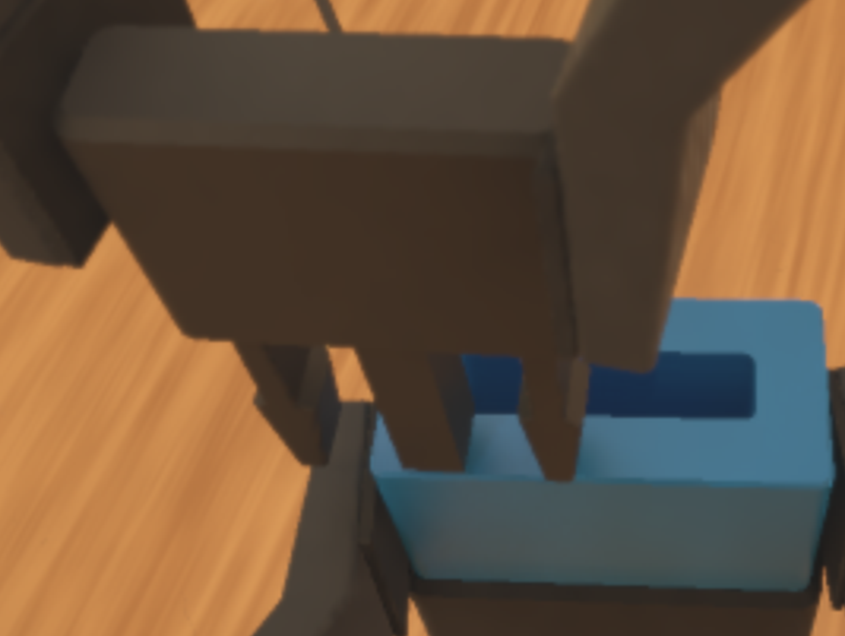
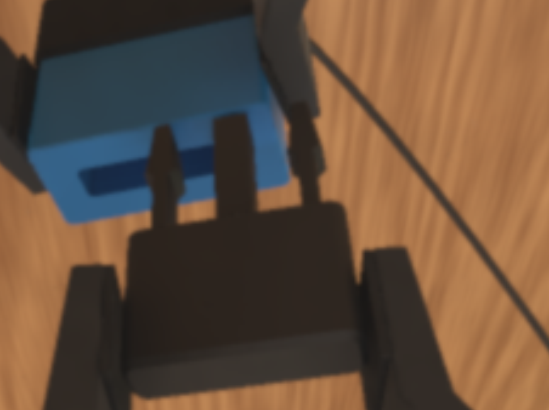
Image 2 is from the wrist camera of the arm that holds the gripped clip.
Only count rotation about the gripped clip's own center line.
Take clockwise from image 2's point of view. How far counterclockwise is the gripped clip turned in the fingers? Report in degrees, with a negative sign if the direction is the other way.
9
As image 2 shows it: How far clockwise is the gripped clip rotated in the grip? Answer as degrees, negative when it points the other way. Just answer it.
-9
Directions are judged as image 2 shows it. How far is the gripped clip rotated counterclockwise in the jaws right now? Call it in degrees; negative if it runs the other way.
9
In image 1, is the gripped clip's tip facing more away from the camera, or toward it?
Away
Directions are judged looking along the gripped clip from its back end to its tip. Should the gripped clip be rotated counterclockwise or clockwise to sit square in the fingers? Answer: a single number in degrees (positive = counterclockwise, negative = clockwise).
-9
